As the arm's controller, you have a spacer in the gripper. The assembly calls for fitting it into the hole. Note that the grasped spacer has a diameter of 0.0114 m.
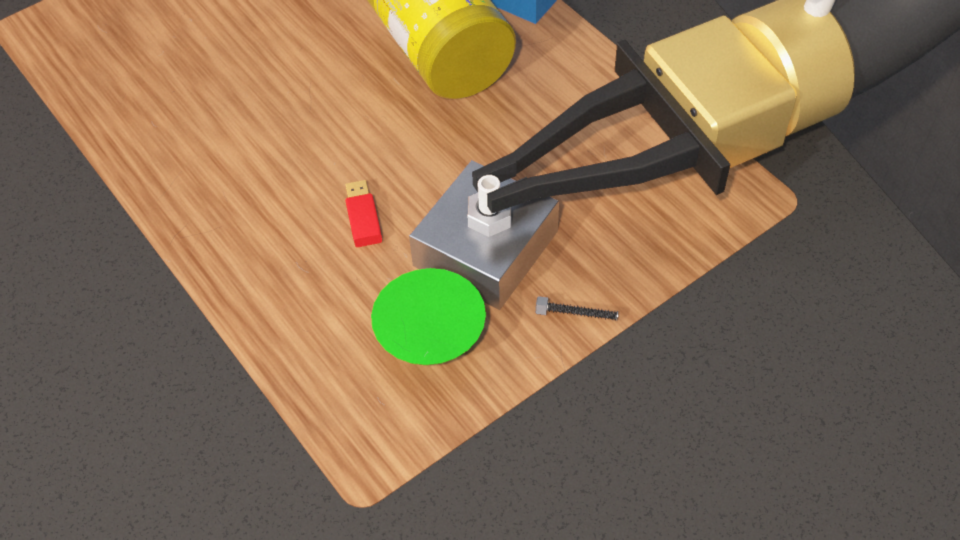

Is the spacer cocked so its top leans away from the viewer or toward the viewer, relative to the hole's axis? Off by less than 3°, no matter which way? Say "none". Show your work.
If it were straight, the spacer would be seen about 38° from end-on
It's seen about 38° from end-on
Its top leans 38 - 38 = 0°
=> none

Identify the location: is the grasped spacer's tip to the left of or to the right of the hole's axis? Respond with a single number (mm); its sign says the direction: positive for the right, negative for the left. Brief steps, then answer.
Lower end at (489, 206), hole at (489, 206)
Gap along the axis ≈ 0.1 mm
Pushed straight in, it lands at (489, 206)
Its miss has a component of 0.3 px to the right
Scale that way ≈ 1.87 px/mm
Offset = 0.3 / 1.87 = 0.2 mm
=> 0.2
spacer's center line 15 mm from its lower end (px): (489, 188)
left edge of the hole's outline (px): (477, 206)
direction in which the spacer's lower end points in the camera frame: [0.02, 0.58, 0.81]
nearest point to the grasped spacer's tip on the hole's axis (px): (489, 205)
